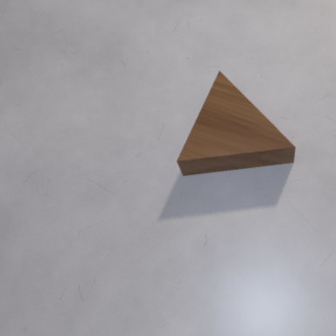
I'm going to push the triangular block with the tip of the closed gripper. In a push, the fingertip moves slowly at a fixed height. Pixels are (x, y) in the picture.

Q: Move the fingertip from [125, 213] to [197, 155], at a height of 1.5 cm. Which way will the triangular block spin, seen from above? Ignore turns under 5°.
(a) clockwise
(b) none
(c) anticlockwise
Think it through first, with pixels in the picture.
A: In the picture, it goes mostly right.
The center of mass is at [231, 133].
The push's line passes through the center of mass.
Pushing right, through the center of mass, slides it with almost no turn.
Answer: b
